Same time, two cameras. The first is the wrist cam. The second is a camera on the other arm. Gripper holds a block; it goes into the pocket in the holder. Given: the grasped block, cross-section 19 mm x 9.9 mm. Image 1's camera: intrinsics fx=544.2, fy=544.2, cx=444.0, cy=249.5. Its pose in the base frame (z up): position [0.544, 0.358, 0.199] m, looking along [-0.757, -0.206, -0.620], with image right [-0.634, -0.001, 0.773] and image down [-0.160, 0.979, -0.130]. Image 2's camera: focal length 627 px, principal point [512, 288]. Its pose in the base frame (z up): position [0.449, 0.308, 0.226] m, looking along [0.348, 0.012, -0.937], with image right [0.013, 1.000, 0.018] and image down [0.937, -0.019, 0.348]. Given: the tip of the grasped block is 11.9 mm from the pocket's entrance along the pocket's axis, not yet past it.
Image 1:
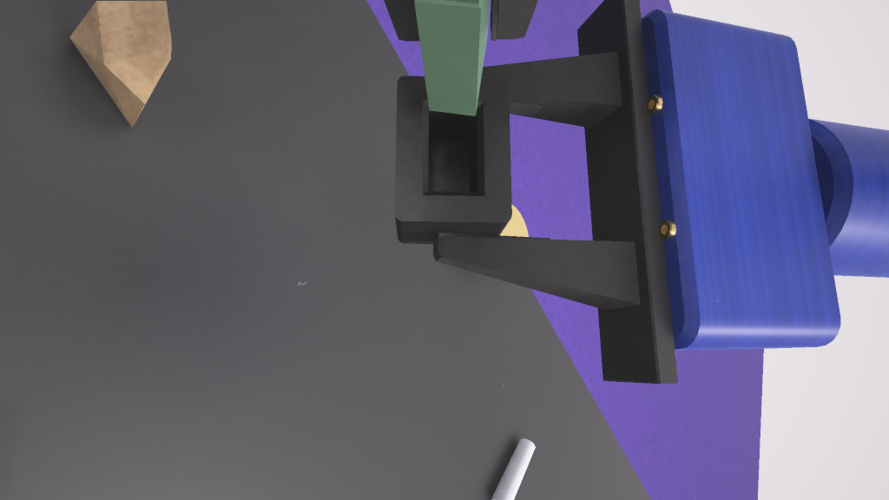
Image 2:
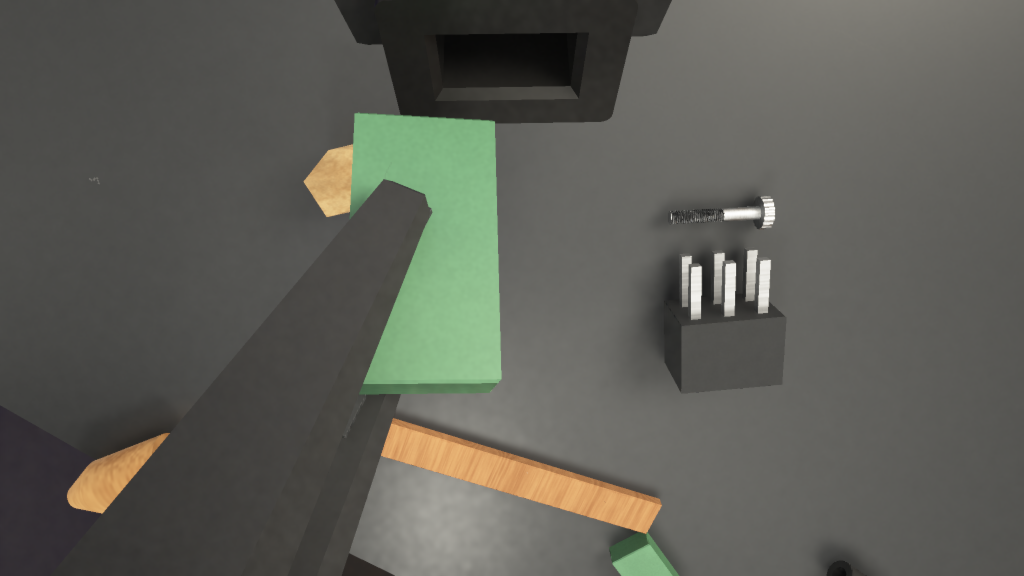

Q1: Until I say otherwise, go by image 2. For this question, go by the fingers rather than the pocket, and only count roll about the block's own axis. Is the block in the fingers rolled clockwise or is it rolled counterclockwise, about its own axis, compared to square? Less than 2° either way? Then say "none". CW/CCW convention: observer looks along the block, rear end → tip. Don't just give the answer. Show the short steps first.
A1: Across its tip, its midline runs from [360, 130] to [487, 137]
Square in the fingers, that would run from [362, 135] to [488, 132]
So it's rolled about 8° clockwise
Final answer: Clockwise
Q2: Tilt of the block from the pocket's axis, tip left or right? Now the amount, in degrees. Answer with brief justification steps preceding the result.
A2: Tip at [425, 133]
30 mm back along its center line: [422, 337]
If it were straight, that would be at [417, 331]
The difference has a component of 3.6 px right
At about 7.86 px/mm, that's 3.6 / 7.86 = 0.5 mm
Its rear end leans asin(0.5 / 30) = 1° that way, so its tip points left
Final answer: Left, 1°
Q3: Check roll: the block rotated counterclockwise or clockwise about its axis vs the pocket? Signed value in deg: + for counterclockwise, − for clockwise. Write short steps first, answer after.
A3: Across its tip, its midline runs from [360, 130] to [487, 137]
Matched to the pocket, that would run from [362, 135] to [488, 132]
So it's rolled about 8° clockwise
Final answer: -8
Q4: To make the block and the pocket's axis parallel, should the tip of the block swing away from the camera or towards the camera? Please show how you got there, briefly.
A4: Tip at [425, 133]
30 mm back along its center line: [422, 337]
If it were straight, that would be at [417, 331]
The difference has a component of 6.7 px away from the camera
At about 2.47 px/mm, that's 6.7 / 2.47 = 2.7 mm
Its rear end leans asin(2.7 / 30) = 5° that way, so its tip points towards the camera
Final answer: Away
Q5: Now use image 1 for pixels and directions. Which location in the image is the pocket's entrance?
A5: [453, 147]
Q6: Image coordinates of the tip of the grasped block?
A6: [458, 73]
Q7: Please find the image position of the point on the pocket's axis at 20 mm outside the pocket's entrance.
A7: [460, 107]
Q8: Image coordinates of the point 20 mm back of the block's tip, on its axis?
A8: [457, 16]
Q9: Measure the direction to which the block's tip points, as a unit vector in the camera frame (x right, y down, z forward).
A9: [0.03, 0.20, 0.98]
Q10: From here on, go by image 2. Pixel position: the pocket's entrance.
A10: [506, 69]
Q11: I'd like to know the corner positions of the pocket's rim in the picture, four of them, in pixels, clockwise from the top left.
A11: [435, 42], [578, 40], [570, 93], [442, 95]
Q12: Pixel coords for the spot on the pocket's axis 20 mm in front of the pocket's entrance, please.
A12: [509, 182]
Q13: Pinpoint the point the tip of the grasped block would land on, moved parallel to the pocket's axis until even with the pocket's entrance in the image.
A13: [427, 68]
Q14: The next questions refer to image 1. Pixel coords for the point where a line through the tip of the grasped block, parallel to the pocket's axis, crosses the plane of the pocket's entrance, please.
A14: [454, 99]
